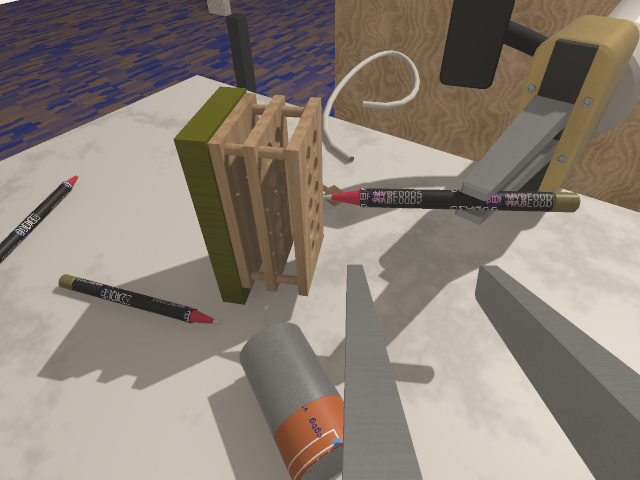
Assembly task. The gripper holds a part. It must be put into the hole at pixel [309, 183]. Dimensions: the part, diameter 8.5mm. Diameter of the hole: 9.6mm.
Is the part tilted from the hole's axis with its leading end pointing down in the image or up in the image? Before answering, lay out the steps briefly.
Leading end at (322, 196)
50 mm back along its center line: (434, 199)
If it were straight, that would be at (434, 208)
The difference has a component of 8.8 px up in the image
At about 2.3 px/mm, that's 8.8 / 2.3 = 3.8 mm
Its back end leans asin(3.8 / 50) = 4° that way, so its leading end points down in the image
=> Down
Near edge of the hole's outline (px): (307, 183)
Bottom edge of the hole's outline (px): (308, 193)
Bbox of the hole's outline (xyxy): [307, 173, 311, 193]
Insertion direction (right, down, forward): [-0.98, -0.12, 0.15]
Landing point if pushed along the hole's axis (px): (305, 195)
